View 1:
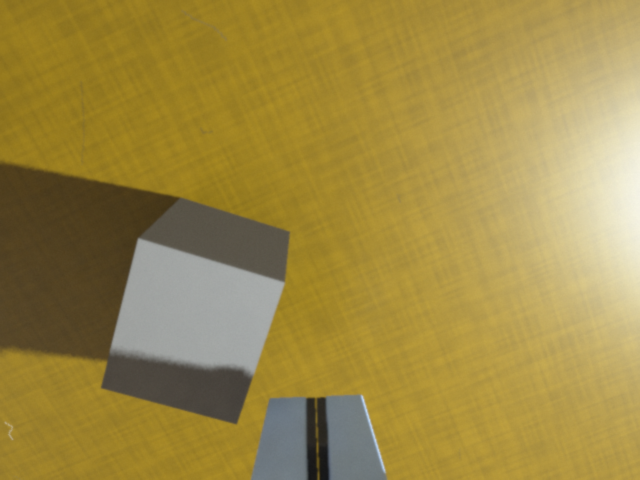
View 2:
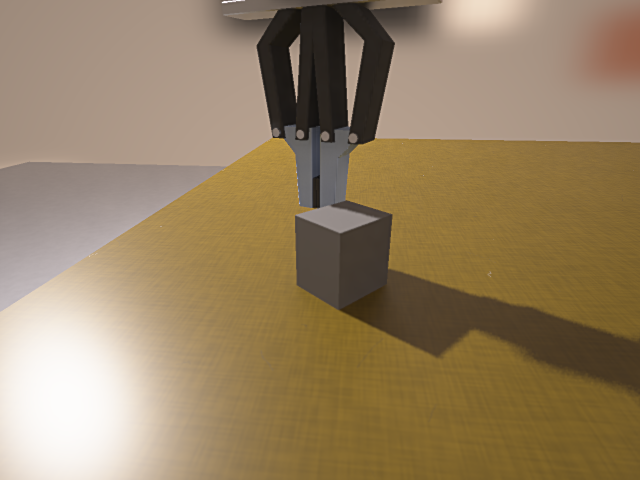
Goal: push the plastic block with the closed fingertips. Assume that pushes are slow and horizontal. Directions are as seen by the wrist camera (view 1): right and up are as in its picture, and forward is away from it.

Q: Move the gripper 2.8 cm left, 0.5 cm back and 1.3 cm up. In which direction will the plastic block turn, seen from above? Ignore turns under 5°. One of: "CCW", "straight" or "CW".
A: CW
